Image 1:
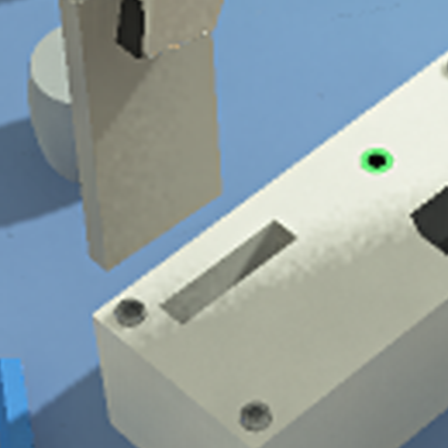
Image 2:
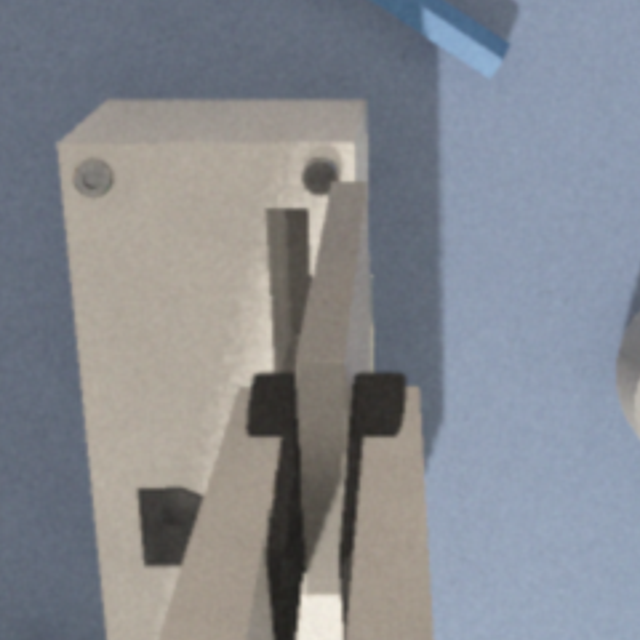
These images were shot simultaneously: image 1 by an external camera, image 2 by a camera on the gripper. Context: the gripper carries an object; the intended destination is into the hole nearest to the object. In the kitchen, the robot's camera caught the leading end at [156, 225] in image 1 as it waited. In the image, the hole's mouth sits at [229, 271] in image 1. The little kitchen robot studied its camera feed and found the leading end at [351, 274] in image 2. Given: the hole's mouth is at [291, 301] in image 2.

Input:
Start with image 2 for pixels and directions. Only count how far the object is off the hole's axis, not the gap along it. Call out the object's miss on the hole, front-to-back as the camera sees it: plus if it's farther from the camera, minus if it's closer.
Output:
-11.3 mm
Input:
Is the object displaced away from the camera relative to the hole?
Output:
No
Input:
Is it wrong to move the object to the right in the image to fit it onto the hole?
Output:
Yes
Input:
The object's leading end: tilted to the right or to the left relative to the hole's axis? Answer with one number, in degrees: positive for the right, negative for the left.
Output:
-1.7
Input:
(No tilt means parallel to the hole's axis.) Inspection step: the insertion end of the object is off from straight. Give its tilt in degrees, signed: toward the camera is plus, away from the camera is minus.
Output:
2.2°
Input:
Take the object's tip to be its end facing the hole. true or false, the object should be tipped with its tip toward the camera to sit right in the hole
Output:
false
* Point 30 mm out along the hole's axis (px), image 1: [219, 175]
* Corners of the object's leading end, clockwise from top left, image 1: [89, 257], [204, 180], [222, 194], [107, 272]
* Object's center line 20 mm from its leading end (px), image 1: [150, 156]
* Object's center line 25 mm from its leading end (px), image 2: [344, 332]
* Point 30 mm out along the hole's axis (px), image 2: [271, 362]
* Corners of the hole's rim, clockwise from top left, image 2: [265, 208], [308, 207], [316, 390], [275, 390]
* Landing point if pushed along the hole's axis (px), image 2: [356, 252]
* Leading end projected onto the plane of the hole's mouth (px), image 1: [161, 264]
